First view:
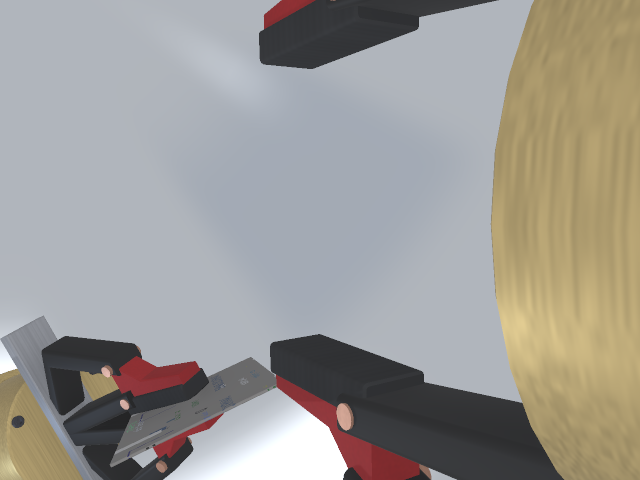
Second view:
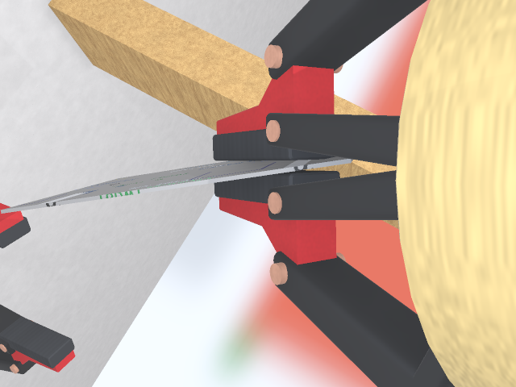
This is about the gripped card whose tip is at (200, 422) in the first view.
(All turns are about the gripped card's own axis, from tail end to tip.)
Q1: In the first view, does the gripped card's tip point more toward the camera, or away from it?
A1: Toward
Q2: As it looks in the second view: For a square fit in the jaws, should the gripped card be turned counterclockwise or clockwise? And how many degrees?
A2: Clockwise, 5°
